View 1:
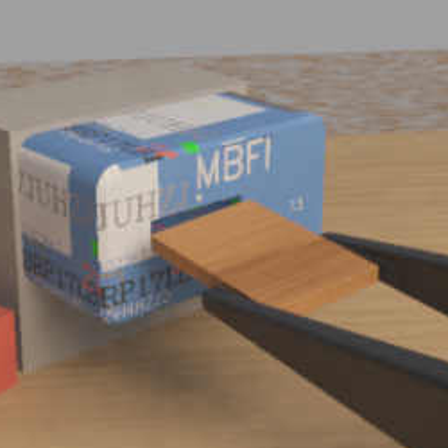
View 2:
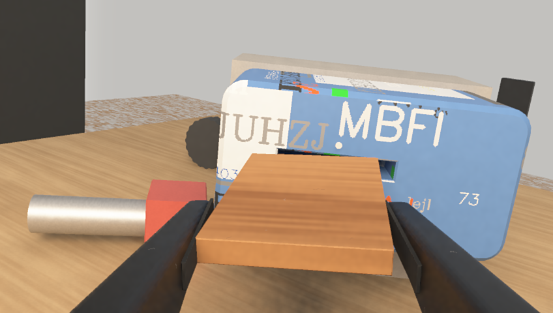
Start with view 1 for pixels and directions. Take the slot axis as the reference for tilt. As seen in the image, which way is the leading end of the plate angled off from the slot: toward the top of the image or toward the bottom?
top

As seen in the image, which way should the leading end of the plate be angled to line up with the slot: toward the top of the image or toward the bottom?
bottom

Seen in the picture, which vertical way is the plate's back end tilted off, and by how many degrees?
Down, 5°

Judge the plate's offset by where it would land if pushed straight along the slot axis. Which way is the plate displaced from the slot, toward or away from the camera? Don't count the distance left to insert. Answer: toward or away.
toward

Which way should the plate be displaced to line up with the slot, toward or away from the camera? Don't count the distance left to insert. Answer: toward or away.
away

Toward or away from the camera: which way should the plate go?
Away from the camera

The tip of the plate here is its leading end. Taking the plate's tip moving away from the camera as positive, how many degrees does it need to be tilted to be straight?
-4°

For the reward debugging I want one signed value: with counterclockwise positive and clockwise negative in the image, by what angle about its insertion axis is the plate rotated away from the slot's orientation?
6°
